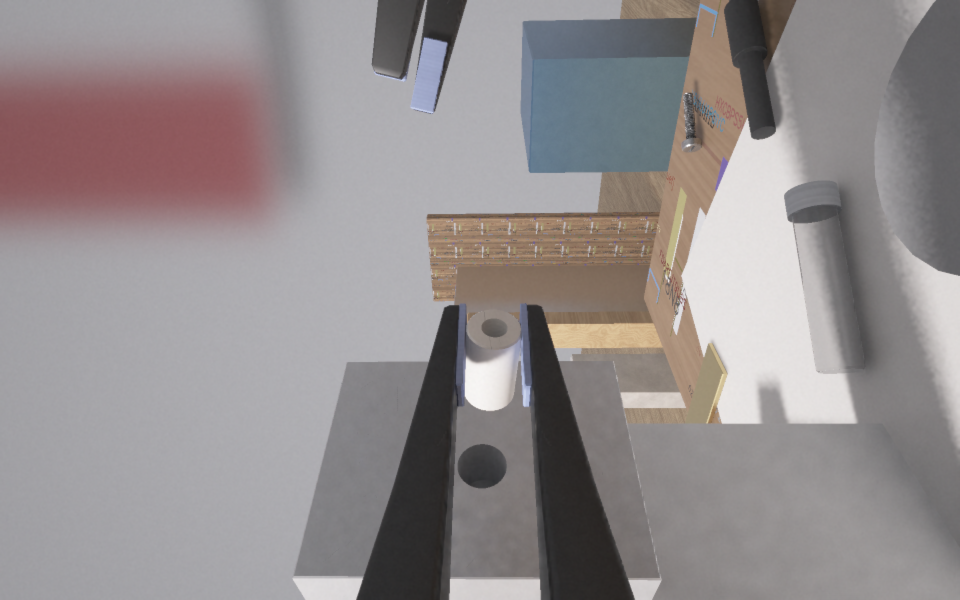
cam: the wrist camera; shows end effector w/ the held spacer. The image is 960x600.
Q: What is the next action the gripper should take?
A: Tilt the held spacer's rear end 4° left, pivoting on its tip. Move the held spacer 2.6 mm left and 2.1 mm away from the camera. Then slide it straight in.
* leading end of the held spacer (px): (489, 389)
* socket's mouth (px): (482, 465)
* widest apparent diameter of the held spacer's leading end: 50 px
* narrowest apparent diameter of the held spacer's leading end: 40 px
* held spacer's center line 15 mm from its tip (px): (492, 352)
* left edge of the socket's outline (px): (457, 466)
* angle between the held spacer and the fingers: 92°
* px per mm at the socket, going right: 3.1
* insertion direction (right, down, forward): [0.02, 0.74, 0.67]
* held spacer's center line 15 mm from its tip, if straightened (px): (488, 352)
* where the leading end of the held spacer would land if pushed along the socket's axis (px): (490, 471)
